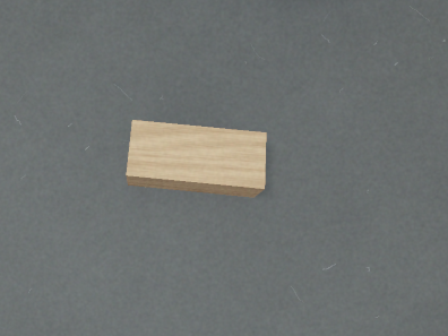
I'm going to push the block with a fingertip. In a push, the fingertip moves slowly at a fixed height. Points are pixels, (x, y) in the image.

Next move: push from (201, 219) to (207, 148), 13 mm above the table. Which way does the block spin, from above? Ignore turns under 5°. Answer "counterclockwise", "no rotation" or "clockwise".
counterclockwise
